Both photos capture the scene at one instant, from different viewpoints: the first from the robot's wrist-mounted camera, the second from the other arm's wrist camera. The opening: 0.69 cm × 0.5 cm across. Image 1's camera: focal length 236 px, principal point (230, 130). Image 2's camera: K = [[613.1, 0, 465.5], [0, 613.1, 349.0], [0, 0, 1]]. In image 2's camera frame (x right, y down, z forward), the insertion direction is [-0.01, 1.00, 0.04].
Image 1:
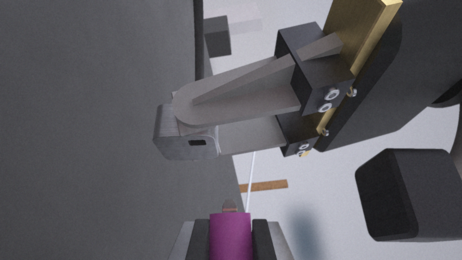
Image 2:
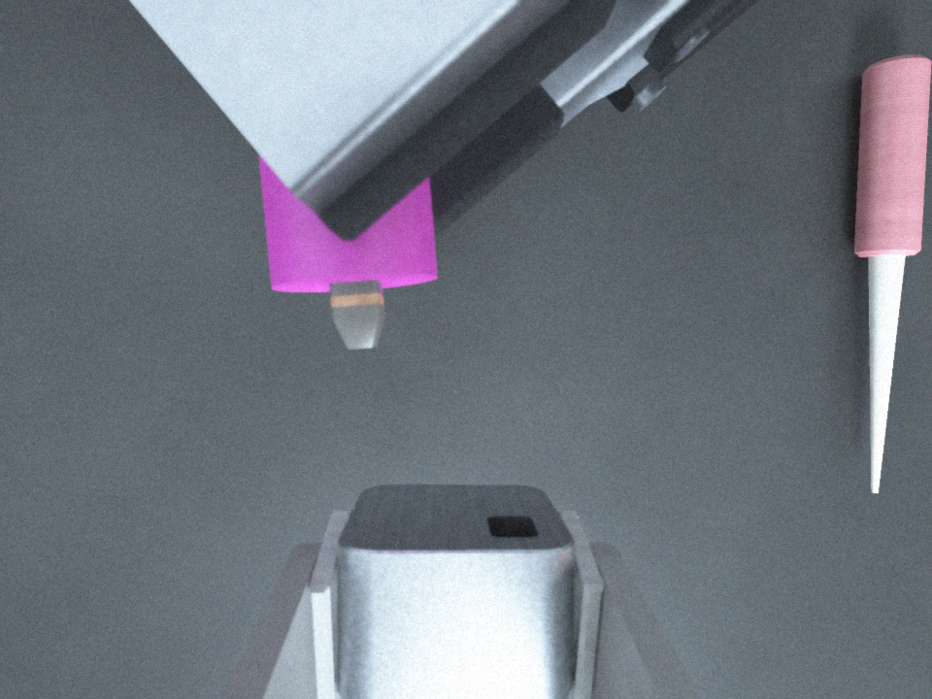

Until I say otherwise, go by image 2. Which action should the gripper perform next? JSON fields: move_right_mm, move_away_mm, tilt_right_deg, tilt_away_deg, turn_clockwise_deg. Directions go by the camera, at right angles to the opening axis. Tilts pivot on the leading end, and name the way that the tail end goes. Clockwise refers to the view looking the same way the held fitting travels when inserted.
{"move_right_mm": 15.1, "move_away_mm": 12.4, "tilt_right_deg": 5, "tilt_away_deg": 0, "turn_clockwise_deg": 1}
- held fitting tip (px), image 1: (229, 199)
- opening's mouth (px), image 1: (197, 142)
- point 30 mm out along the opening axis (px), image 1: (193, 219)
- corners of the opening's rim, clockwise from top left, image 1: (187, 140), (204, 139), (206, 145), (190, 145)
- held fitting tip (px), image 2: (362, 347)
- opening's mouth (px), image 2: (511, 526)
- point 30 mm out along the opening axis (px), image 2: (516, 257)
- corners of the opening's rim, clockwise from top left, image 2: (487, 516), (529, 516), (538, 536), (492, 536)
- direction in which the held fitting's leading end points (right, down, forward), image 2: [0.08, 1.00, 0.04]
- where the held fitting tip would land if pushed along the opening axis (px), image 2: (361, 570)
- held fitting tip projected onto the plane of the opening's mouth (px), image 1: (228, 155)
